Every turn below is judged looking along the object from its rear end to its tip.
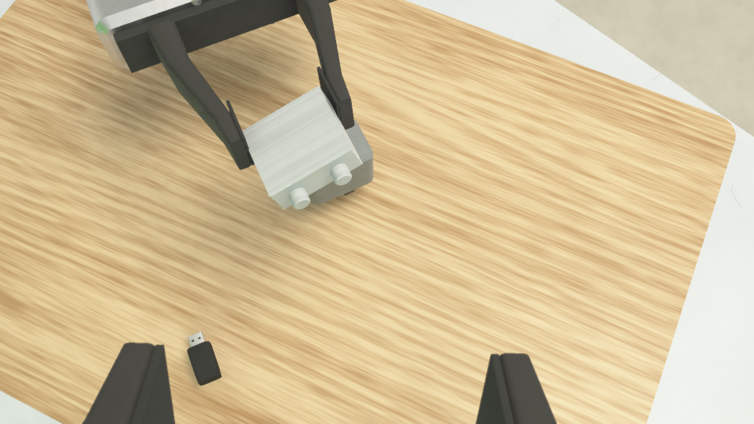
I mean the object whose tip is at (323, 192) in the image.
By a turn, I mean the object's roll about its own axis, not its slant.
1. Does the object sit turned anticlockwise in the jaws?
No
